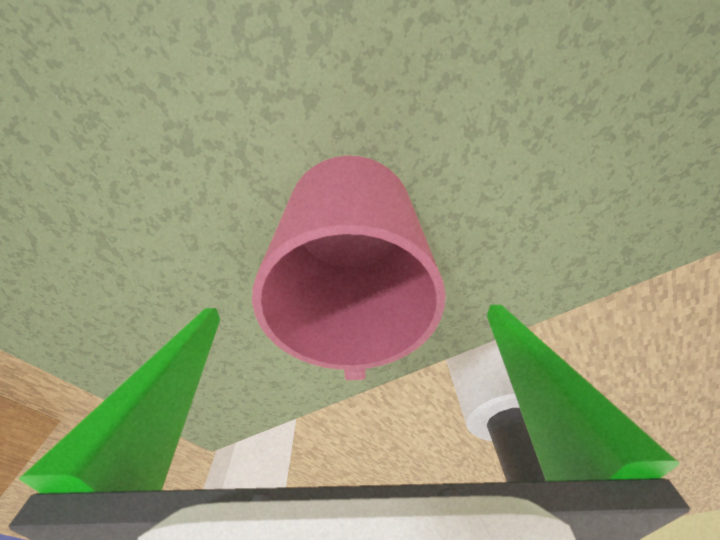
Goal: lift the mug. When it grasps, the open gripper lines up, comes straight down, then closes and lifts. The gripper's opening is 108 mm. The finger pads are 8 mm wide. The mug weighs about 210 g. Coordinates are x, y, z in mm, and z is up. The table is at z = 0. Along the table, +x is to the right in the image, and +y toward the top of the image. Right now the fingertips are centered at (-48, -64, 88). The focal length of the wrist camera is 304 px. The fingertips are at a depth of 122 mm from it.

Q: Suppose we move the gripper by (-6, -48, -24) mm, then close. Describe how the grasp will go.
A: It's held firmly, and lifts cleanly.

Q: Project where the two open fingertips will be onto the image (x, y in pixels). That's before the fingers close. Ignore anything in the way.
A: (247, 347) and (441, 344)

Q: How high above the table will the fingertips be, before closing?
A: 64 mm

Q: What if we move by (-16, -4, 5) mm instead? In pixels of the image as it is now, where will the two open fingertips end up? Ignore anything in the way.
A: (176, 331) and (450, 327)

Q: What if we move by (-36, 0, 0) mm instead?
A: (126, 315) and (398, 311)

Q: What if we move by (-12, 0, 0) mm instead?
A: (188, 314) and (459, 310)

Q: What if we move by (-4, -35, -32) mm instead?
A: (249, 320) and (445, 317)

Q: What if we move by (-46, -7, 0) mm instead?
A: (107, 327) and (372, 323)

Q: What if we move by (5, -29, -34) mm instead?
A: (265, 309) and (462, 306)

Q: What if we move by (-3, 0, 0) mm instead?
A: (210, 314) and (480, 310)
